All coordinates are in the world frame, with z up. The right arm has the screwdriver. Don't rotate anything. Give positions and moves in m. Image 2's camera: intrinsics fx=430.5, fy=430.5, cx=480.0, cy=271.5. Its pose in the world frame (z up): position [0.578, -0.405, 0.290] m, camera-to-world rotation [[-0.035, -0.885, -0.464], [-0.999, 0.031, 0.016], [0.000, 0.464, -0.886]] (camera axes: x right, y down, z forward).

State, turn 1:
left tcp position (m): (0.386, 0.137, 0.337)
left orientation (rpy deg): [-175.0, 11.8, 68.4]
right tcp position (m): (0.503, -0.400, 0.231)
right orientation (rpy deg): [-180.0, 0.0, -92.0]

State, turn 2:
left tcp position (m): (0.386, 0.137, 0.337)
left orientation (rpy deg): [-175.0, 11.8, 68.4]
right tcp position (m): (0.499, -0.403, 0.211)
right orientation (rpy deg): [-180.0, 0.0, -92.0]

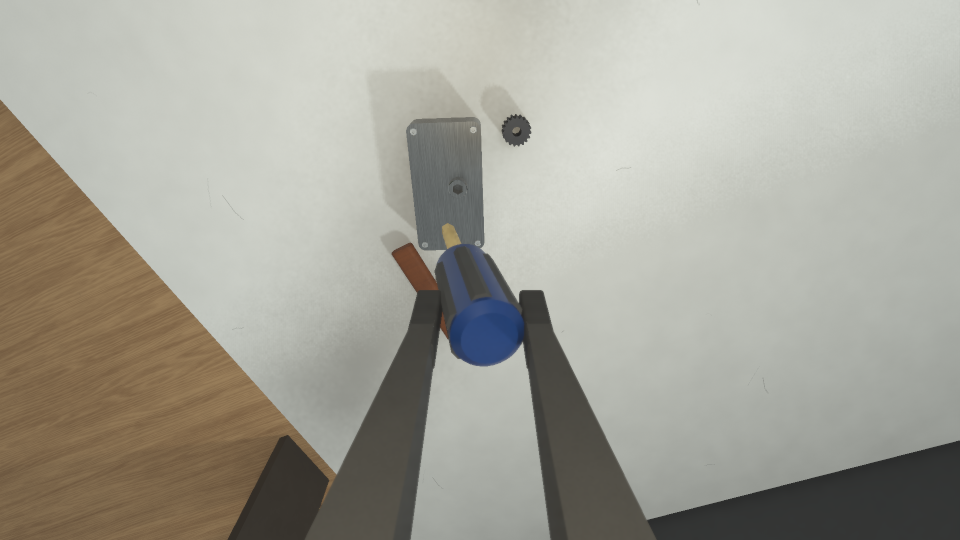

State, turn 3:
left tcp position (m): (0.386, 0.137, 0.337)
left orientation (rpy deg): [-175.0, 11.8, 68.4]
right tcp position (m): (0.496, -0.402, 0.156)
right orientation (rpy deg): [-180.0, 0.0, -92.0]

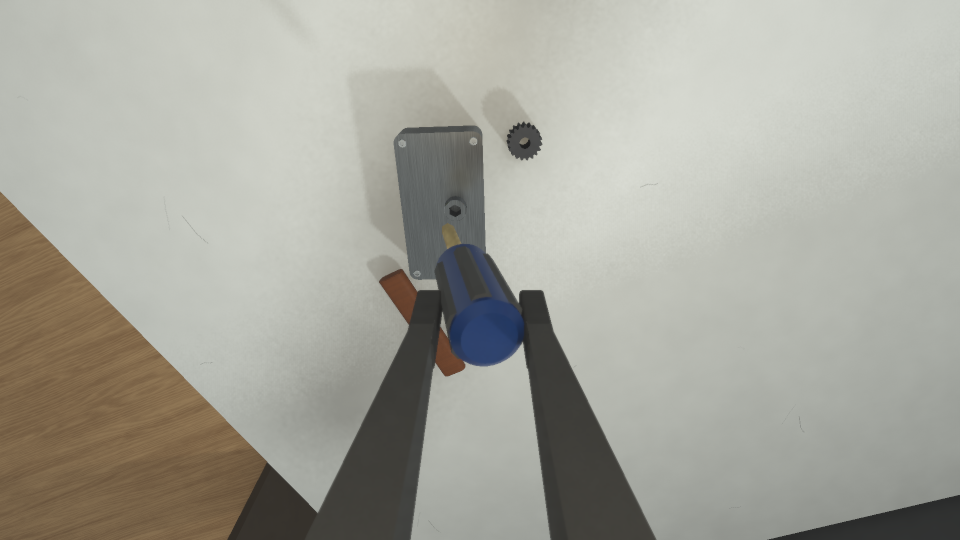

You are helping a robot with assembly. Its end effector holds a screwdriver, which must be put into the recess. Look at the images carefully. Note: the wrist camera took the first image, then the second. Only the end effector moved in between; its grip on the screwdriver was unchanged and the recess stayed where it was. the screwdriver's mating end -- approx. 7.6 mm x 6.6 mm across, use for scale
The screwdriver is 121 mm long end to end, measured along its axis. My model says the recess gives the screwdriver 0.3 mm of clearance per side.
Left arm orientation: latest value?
[-175.0, 11.8, 68.4]
